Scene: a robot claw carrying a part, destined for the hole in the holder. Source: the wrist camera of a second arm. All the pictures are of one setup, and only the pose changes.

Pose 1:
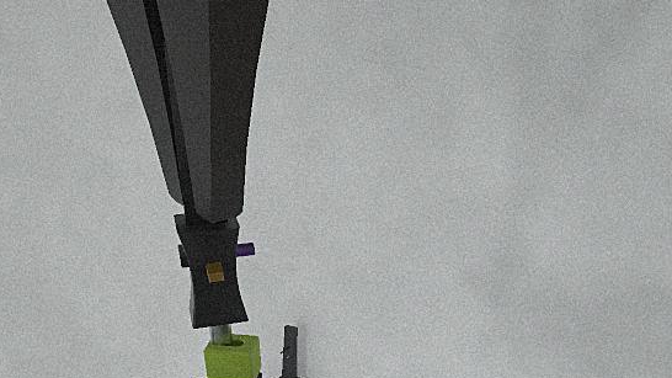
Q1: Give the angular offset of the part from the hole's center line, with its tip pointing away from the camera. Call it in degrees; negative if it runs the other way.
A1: 2
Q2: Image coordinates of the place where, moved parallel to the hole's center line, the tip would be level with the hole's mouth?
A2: (222, 342)

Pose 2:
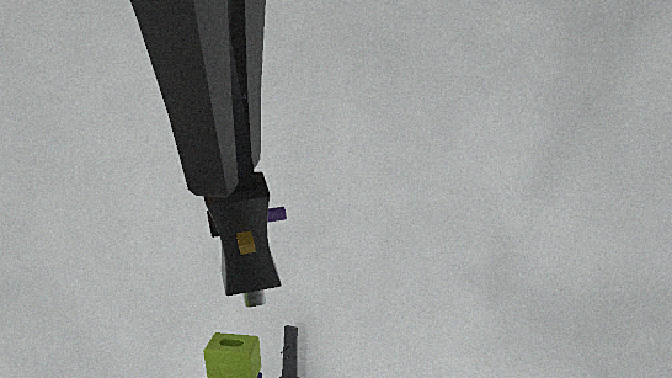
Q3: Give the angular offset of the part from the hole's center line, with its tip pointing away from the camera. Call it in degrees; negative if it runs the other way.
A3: 13
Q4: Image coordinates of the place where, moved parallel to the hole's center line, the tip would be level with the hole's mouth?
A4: (258, 335)

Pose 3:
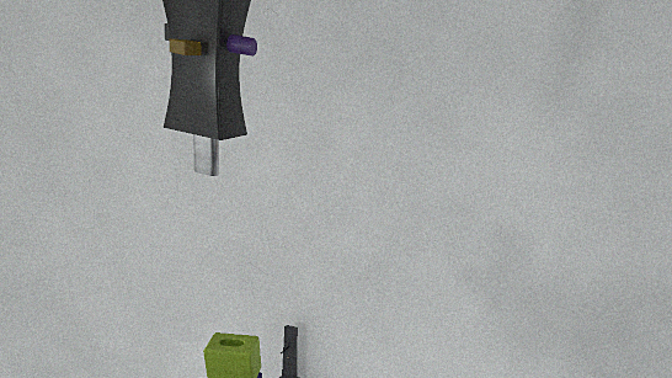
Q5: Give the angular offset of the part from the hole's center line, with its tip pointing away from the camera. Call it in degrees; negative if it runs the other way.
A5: -2
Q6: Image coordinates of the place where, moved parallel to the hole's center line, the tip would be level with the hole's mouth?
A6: (227, 349)

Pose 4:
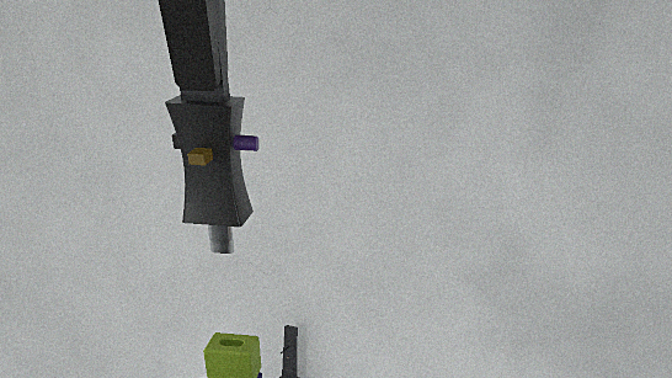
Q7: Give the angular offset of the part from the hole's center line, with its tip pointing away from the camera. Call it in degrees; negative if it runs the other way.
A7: 0
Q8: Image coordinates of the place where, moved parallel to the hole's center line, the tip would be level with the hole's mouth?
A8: (232, 341)

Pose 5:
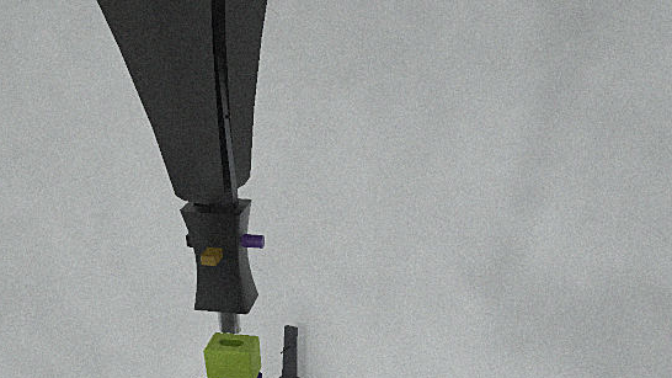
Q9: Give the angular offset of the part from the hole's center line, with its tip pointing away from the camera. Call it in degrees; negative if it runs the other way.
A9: 0
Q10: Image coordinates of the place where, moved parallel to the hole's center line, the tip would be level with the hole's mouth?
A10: (231, 342)

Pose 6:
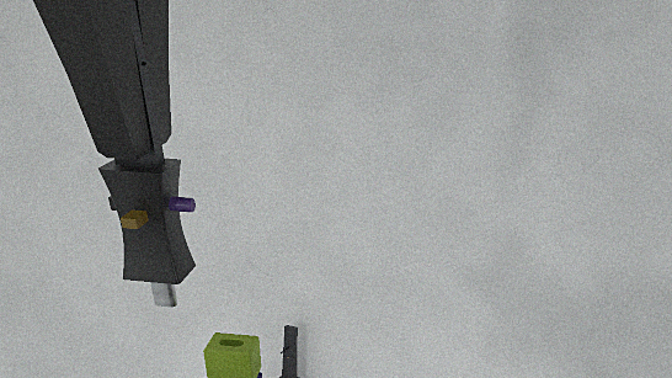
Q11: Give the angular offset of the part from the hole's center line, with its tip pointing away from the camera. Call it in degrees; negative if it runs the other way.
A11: 0
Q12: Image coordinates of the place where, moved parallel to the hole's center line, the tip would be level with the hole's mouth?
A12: (174, 350)

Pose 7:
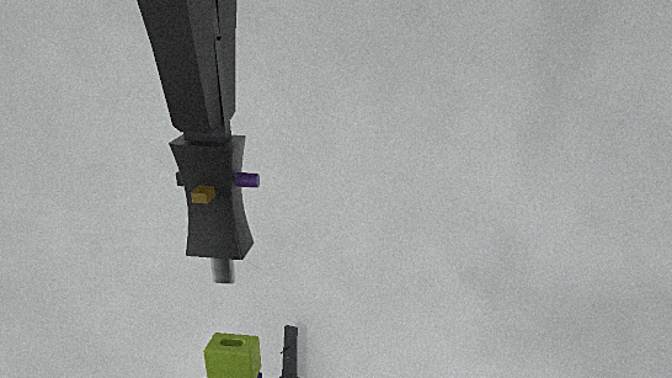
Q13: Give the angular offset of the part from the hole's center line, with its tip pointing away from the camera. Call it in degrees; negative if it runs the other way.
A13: 0
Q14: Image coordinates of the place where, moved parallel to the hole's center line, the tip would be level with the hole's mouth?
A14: (231, 342)
